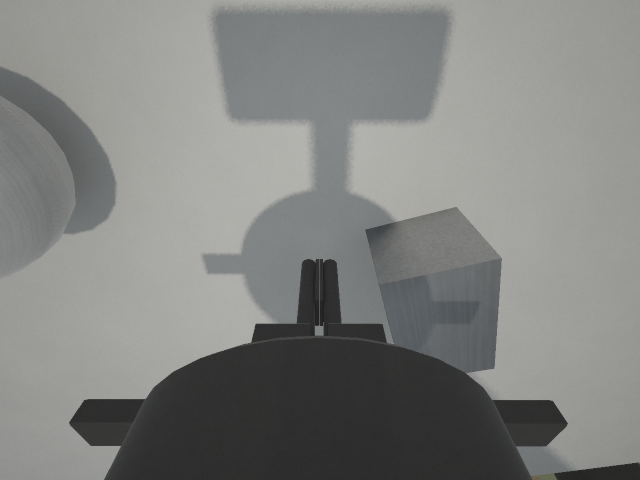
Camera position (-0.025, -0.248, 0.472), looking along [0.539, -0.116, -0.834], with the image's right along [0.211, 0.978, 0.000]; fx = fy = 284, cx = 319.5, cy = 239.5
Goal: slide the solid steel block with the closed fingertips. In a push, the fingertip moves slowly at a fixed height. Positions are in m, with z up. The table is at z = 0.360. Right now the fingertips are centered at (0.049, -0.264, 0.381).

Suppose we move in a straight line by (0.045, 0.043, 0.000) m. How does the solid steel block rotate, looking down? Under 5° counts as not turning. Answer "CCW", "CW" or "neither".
CCW

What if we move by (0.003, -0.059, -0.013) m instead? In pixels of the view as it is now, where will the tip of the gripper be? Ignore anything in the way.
(200, 277)

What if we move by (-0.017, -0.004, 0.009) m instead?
(298, 252)

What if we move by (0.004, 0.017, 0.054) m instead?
(384, 407)

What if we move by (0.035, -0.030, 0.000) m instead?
(274, 334)

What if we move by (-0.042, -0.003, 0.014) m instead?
(280, 196)
